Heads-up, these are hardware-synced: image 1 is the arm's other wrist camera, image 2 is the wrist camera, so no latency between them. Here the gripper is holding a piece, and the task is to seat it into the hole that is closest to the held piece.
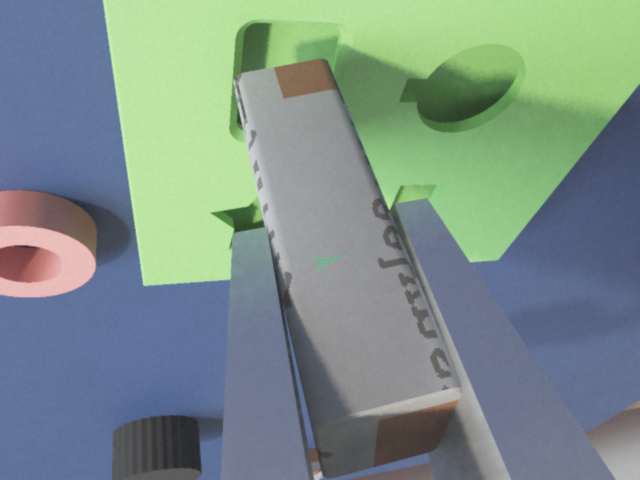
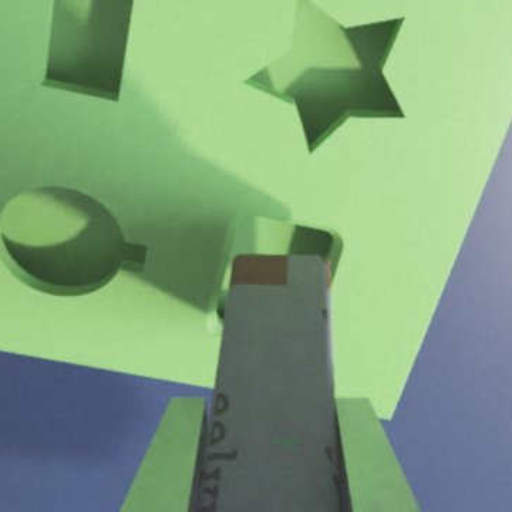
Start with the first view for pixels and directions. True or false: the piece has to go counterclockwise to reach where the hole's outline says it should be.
False.
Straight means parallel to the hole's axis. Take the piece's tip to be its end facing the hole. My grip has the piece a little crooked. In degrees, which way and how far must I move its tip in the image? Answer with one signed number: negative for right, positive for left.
-3°
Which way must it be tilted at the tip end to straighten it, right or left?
right
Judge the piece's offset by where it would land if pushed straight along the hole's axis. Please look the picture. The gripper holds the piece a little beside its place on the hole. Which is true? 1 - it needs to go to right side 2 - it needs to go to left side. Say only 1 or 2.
1
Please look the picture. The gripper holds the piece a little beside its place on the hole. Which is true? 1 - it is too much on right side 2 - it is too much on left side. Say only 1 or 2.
2
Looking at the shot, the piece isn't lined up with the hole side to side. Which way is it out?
Left
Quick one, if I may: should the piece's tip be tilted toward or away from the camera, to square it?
Toward
